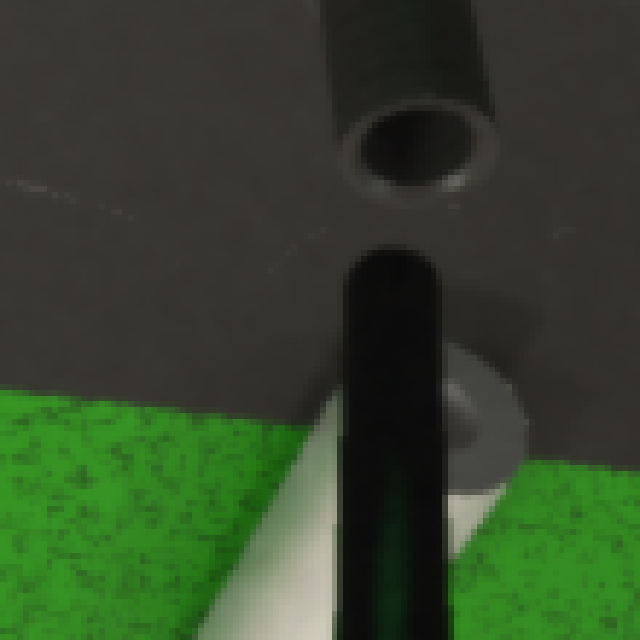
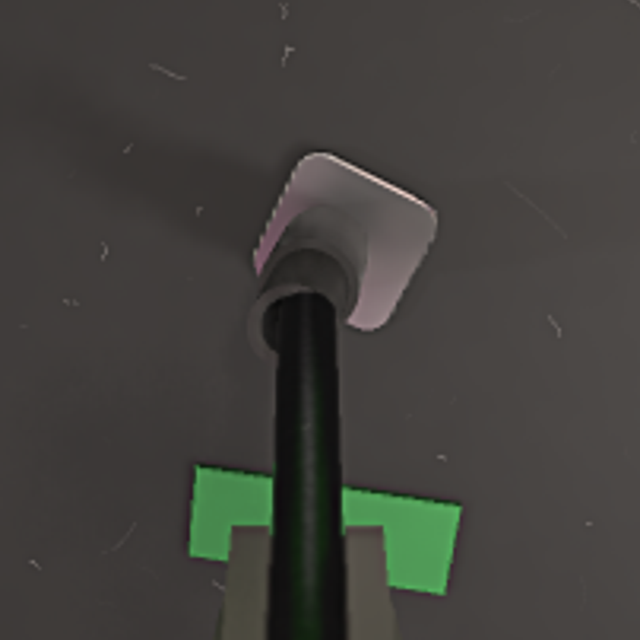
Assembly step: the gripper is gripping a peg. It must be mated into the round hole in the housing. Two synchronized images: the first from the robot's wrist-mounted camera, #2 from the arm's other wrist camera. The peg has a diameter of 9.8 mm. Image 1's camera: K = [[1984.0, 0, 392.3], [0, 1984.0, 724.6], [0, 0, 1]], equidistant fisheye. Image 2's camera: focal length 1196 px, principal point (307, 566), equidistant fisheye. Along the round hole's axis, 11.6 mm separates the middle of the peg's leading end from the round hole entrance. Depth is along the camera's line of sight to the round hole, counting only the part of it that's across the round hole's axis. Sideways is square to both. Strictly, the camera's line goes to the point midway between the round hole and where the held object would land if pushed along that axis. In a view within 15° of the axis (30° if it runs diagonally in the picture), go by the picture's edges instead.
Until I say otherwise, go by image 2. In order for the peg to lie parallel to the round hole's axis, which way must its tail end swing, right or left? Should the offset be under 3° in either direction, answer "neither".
Left
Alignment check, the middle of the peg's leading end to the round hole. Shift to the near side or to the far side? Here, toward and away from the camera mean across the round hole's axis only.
Far side
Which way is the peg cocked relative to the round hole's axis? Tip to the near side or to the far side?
Near side
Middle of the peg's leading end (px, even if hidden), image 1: (392, 283)
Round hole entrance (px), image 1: (419, 154)
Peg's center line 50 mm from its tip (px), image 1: (392, 615)
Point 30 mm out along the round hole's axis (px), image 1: (455, 384)
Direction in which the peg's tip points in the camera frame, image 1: [0.00, -0.72, 0.70]
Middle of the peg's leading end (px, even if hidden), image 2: (307, 312)
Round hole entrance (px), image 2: (292, 328)
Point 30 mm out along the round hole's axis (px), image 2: (269, 384)
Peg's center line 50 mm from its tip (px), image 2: (307, 514)
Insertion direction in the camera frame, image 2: [0.11, -0.47, 0.87]
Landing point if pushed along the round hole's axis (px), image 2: (314, 294)
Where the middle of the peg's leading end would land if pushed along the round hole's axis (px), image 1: (381, 200)
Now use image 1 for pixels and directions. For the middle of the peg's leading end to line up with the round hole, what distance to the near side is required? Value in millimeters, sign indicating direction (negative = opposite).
6
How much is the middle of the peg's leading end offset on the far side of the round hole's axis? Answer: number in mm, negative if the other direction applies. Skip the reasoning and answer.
6
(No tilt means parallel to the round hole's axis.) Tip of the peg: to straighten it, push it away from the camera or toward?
Toward
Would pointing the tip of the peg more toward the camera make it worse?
No
